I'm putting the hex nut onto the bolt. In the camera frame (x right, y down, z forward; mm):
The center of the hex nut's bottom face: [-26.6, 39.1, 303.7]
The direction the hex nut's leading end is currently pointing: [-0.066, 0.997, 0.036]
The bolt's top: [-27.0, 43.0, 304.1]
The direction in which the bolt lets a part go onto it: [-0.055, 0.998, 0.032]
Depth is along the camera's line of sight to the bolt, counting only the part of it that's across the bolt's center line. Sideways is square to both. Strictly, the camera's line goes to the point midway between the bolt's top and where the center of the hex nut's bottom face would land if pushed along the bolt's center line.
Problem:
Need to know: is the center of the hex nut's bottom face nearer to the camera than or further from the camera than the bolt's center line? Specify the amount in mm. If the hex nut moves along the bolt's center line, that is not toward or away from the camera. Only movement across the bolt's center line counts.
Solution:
Nearer, 0.3 mm
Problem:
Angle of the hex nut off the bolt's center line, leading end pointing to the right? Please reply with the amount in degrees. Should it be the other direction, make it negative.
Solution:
-1
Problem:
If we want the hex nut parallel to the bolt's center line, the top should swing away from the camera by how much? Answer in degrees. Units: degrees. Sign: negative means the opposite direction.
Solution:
0
